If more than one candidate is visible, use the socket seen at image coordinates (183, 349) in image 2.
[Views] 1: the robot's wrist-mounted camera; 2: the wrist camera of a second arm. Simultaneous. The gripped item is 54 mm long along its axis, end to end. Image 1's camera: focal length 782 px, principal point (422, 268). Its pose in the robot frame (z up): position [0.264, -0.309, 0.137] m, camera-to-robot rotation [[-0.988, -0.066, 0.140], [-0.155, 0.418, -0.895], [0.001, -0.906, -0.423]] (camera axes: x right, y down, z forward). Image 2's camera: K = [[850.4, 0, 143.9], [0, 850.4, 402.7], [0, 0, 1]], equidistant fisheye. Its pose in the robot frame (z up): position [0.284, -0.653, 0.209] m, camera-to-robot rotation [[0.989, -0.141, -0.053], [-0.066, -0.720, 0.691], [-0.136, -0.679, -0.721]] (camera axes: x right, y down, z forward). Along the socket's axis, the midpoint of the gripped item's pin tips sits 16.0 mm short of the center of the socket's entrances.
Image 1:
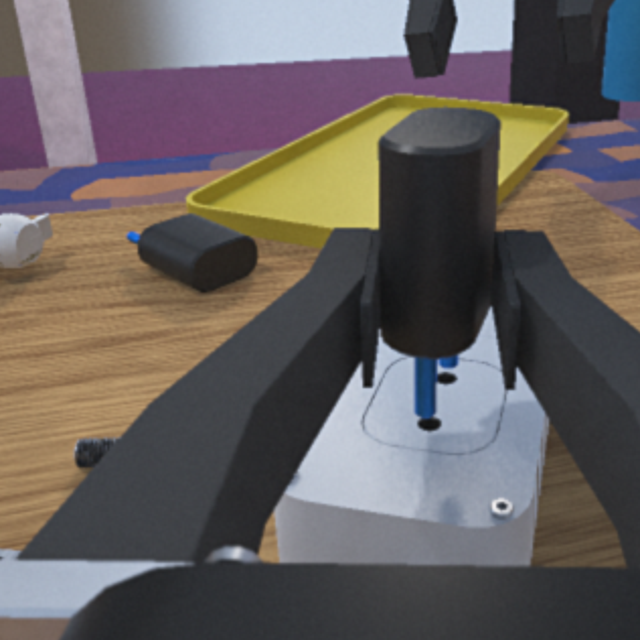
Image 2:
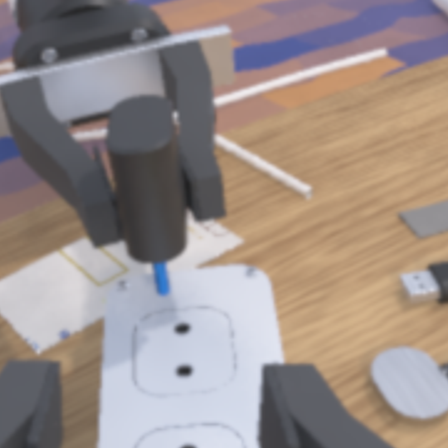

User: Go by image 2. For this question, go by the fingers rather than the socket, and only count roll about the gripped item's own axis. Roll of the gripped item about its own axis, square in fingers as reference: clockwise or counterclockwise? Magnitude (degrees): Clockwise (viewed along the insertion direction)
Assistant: 15° clockwise

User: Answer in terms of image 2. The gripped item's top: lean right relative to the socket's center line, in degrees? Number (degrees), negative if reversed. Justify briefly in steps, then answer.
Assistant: Tip at (164, 272)
50 mm back along its center line: (141, 134)
If it were straight, that would be at (142, 131)
The difference has a component of 1.1 px left
At about 3.64 px/mm, that's 1.1 / 3.64 = 0.3 mm
Its top leans asin(0.3 / 50) = 0° that way
So: 0

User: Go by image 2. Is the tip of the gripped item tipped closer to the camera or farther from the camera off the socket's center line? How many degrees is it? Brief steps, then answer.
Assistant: Tip at (164, 272)
50 mm back along its center line: (141, 134)
If it were straight, that would be at (142, 131)
The difference has a component of 1.9 px closer to the camera
At about 1.69 px/mm, that's 1.9 / 1.69 = 1.1 mm
Its top leans asin(1.1 / 50) = 1° that way, so its tip points farther from the camera
So: 1° farther

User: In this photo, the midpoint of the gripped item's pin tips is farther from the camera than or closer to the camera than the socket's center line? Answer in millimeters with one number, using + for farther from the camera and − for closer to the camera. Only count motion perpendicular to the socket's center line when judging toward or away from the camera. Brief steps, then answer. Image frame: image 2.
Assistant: Image 2: tip at (164, 272), socket at (183, 349)
Image 1: tip at (437, 388), socket at (438, 399)
Let g be the gap along the axis, d the offset away from image 2's camera, and s the offset to the right in image 2
s ≈ -2.2 mm
In image 2 it looks 24.5 mm out along the axis: 0.73 g + 0.68 d = 24.5
In image 1 it looks 2.4 mm out along the axis: 0.82 g - 0.56 d + 0.07 s = 2.4
Solving: g = 16.0 mm, d = 18.9 mm
So: 18.9
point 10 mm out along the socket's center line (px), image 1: (438, 363)
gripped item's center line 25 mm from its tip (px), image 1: (439, 276)
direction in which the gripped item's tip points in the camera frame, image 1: [-0.01, 0.91, 0.40]
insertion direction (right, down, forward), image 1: [0.00, 0.91, 0.42]
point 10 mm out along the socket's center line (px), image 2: (179, 325)
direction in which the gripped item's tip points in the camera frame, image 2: [0.14, 0.66, 0.74]
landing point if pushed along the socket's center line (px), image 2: (170, 310)
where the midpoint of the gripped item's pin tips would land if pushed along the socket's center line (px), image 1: (436, 451)
